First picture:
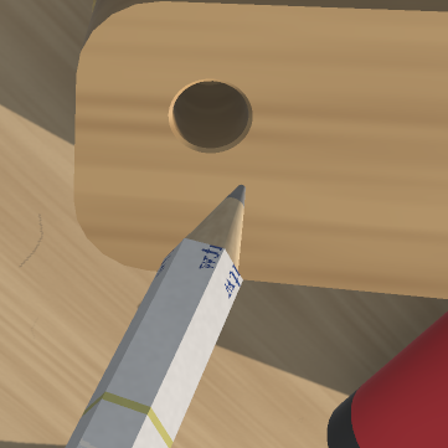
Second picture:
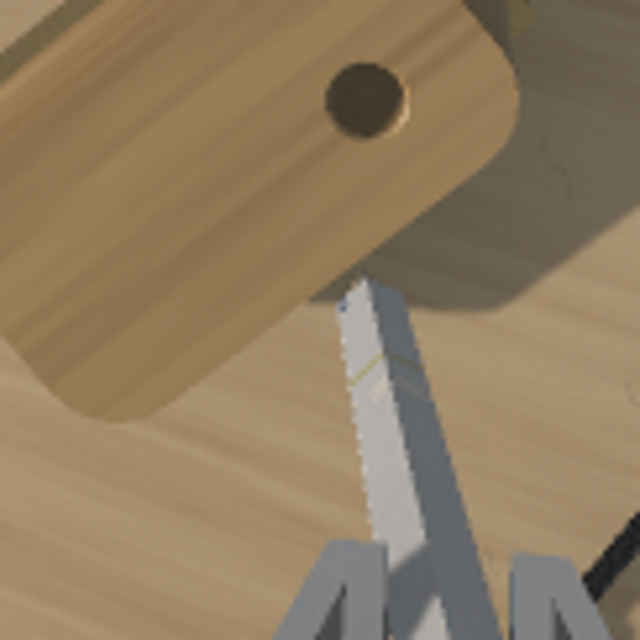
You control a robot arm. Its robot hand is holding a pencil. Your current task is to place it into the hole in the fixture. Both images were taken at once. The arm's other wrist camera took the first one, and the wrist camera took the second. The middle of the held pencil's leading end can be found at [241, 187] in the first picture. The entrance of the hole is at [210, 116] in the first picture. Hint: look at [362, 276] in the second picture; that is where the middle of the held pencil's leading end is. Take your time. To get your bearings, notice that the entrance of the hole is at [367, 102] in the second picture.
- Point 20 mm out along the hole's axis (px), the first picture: [210, 195]
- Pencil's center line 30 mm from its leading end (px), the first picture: [134, 411]
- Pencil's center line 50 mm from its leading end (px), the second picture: [414, 506]
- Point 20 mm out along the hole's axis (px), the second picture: [362, 207]
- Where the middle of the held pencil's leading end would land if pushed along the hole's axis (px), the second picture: [368, 138]
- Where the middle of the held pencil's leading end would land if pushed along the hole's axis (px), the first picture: [235, 91]
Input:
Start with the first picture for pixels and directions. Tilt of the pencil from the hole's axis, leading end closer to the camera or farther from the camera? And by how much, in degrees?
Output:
Closer, 9°
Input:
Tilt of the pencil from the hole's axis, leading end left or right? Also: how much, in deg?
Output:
Right, 18°
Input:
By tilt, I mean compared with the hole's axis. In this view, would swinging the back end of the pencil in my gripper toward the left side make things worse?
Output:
Yes
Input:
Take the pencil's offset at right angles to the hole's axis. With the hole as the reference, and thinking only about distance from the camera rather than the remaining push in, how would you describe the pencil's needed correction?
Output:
Further from the camera
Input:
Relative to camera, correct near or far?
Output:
Far
